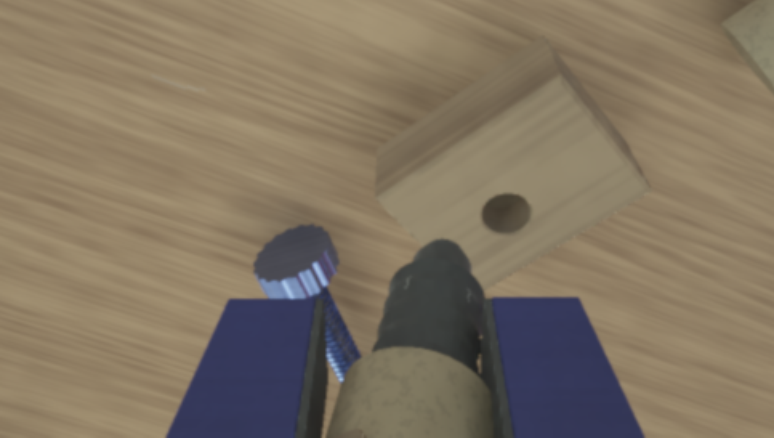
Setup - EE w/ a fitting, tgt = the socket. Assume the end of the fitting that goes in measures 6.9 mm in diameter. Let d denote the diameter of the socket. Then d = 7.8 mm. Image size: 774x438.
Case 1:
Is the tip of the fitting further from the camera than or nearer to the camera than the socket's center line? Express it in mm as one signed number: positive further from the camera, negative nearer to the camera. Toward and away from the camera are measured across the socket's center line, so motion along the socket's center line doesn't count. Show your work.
Leading end at [444, 254], socket at [506, 214]
Gap along the axis ≈ 26.0 mm
Pushed straight in, it lands at [434, 137]
Its miss has a component of 86.8 px nearer to the camera
Scale that way ≈ 5.44 px/mm
Offset = 86.8 / 5.44 = 16.0 mm
So: -16.0
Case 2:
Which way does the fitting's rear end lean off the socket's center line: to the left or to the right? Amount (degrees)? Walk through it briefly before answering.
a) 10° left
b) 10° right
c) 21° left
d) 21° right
Leading end at [444, 254]
20 mm back along its center line: [418, 397]
If it were straight, that would be at [456, 400]
The difference has a component of 37.0 px to the left
At about 10.8 px/mm, that's 37.0 / 10.8 = 3.4 mm
Its rear end leans asin(3.4 / 20) = 10° that way, so its leading end points to the right
So: a
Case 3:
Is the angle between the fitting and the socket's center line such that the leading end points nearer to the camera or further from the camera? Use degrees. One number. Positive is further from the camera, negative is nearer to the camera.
2
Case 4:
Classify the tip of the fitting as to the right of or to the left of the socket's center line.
left
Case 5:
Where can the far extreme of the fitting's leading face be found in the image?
[447, 270]
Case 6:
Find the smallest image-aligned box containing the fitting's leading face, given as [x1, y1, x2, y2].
[424, 238, 464, 270]
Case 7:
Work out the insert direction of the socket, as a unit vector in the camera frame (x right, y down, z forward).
[0.00, -0.42, 0.91]
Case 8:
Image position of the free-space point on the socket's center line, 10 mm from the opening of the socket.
[516, 257]
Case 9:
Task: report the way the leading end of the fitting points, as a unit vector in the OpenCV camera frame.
[0.17, -0.41, 0.89]
